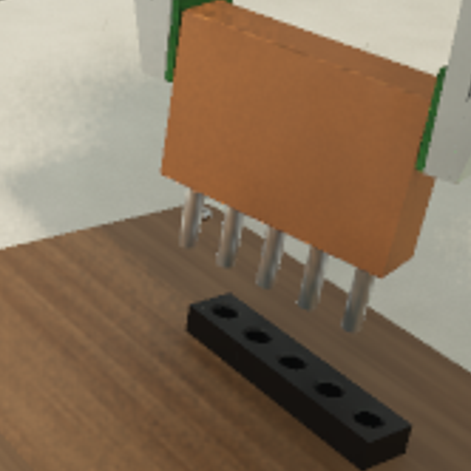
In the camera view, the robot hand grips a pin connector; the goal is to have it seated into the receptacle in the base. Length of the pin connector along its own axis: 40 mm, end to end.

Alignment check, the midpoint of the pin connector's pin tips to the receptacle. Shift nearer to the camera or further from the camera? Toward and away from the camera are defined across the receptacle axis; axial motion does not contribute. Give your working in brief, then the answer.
Leading end at (265, 283), receptacle at (292, 360)
Gap along the axis ≈ 4.1 mm
Pushed straight in, it lands at (261, 305)
Its miss has a component of 48.5 px further from the camera
Scale that way ≈ 3.3 px/mm
Offset = 48.5 / 3.3 = 14.7 mm
So: Nearer

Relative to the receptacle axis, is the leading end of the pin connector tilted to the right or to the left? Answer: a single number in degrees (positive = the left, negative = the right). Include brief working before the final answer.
Leading end at (265, 283)
30 mm back along its center line: (302, 110)
If it were straight, that would be at (296, 107)
The difference has a component of 7.1 px to the right
At about 6.92 px/mm, that's 7.1 / 6.92 = 1.0 mm
Its top leans asin(1.0 / 30) = 2° that way, so its leading end points to the left
So: 2

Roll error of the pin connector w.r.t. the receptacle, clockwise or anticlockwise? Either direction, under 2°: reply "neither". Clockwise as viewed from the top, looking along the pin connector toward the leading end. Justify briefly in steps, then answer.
Across its leading end, its midline runs from (180, 240) to (359, 331)
Matched to the receptacle, that would run from (199, 233) to (340, 340)
So it's rolled about 15° anticlockwise
So: Anticlockwise
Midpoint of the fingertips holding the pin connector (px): (310, 112)
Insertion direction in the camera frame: [-0.06, 0.85, 0.52]
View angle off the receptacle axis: 58°
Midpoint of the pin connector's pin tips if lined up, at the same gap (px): (297, 337)
